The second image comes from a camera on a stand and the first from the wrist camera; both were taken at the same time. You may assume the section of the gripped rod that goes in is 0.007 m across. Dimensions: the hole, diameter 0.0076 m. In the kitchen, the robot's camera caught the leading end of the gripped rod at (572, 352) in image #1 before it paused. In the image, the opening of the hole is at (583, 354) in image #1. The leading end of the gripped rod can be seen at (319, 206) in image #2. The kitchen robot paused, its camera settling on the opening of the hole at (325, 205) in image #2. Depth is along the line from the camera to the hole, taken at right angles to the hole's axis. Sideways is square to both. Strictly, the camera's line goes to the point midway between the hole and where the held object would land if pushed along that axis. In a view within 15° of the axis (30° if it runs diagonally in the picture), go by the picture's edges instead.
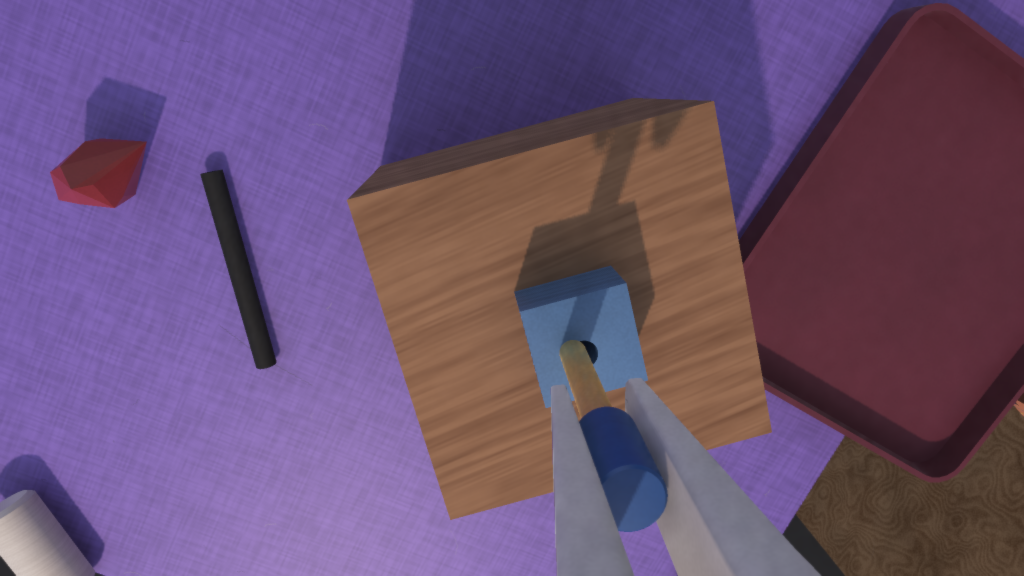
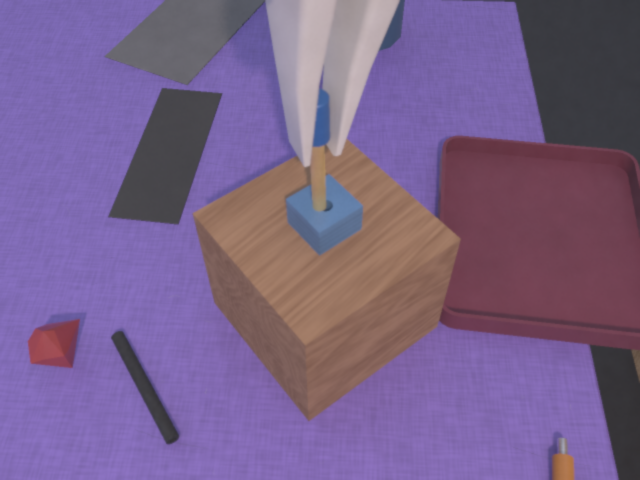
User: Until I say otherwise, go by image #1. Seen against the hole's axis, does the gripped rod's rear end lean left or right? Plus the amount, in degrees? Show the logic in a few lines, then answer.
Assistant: Tip at (572, 352)
50 mm back along its center line: (607, 441)
If it were straight, that would be at (613, 442)
The difference has a component of 4.3 px left
At about 5.19 px/mm, that's 4.3 / 5.19 = 0.8 mm
Its rear end leans asin(0.8 / 50) = 1° that way, so its tip points right
Final answer: 1° left
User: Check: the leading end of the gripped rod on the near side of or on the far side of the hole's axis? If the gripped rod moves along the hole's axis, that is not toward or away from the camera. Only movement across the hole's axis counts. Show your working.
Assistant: Image #1: tip at (572, 352), hole at (583, 354)
Image #2: tip at (319, 206), hole at (325, 205)
Let g be the gap along the axis, d the offset away from image #1's camera, and s the offset to the right in image #1
s ≈ -2.4 mm
In image #1 it looks -1.7 mm out along the axis: 0.39 g + 0.92 d + 0.01 s = -1.7
In image #2 it looks -0.3 mm out along the axis: 0.64 g - 0.51 d + 0.57 s = -0.3
Solving: g = 0.2 mm, d = -1.9 mm
Final answer: near side
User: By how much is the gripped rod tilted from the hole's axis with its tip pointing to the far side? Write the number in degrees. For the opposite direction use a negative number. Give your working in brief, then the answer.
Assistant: Tip at (572, 352)
50 mm back along its center line: (607, 441)
If it were straight, that would be at (613, 442)
The difference has a component of 3.7 px to the near side
At about 4.65 px/mm, that's 3.7 / 4.65 = 0.8 mm
Its rear end leans asin(0.8 / 50) = 1° that way, so its tip points to the far side
Final answer: 1
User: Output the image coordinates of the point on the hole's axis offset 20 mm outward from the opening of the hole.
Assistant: (598, 384)
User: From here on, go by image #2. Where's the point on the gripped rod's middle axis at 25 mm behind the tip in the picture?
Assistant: (317, 172)
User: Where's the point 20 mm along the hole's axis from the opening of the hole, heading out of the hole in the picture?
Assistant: (325, 178)
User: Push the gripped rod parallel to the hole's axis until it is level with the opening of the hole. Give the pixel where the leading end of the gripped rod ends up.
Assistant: (319, 206)
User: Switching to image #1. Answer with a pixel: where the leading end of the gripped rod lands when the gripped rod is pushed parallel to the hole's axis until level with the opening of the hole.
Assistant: (572, 352)
